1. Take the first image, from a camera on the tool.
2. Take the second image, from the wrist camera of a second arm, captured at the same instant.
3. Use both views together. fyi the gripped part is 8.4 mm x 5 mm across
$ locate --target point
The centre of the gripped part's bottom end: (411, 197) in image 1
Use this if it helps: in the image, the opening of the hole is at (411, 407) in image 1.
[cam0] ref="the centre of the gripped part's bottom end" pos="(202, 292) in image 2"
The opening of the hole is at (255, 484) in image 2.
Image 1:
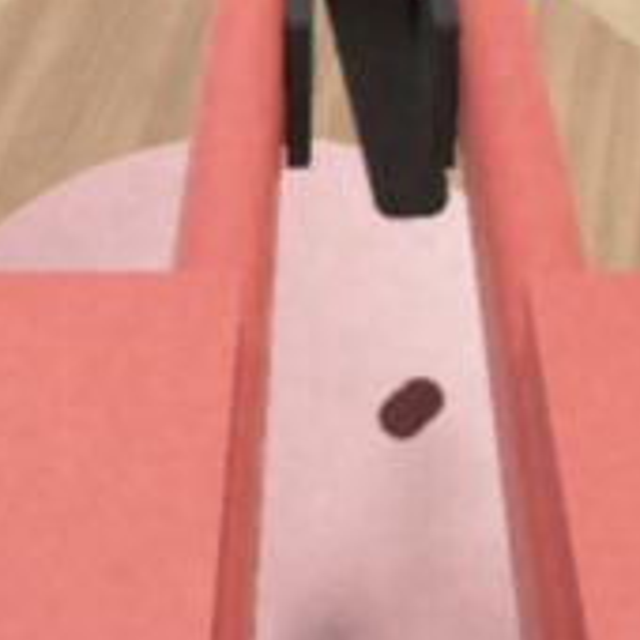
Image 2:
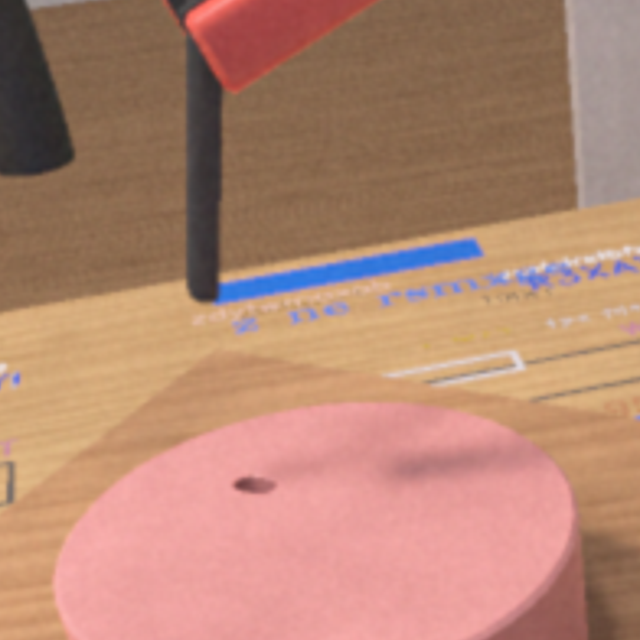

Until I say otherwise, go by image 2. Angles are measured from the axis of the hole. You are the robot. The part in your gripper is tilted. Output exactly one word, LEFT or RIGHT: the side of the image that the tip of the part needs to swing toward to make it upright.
RIGHT

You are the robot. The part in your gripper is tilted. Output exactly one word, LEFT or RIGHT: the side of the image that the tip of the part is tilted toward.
LEFT
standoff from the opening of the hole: 40 mm
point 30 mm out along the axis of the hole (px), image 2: (223, 341)

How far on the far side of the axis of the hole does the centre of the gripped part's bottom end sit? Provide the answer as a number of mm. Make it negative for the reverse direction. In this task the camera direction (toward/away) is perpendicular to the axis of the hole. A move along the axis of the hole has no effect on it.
-1
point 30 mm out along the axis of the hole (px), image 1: (416, 266)
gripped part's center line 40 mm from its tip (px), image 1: (374, 11)
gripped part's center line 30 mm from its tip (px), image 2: (204, 124)
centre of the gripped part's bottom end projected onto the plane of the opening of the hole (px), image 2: (247, 488)

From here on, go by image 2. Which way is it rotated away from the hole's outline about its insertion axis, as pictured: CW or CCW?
CW

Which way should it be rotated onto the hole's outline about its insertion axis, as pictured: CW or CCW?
CCW

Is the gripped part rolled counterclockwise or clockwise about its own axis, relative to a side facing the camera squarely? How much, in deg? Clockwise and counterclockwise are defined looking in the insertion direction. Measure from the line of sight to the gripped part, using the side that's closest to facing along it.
Hard to tell from this view: probably between 7.0° counterclockwise and 38.0° counterclockwise. I'd look again from closer, or from another side.
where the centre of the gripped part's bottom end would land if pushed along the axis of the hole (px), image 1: (404, 394)

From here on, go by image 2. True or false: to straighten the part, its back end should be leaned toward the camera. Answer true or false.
false

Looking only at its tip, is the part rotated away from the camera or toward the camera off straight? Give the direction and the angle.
Away from the camera, 4.9°
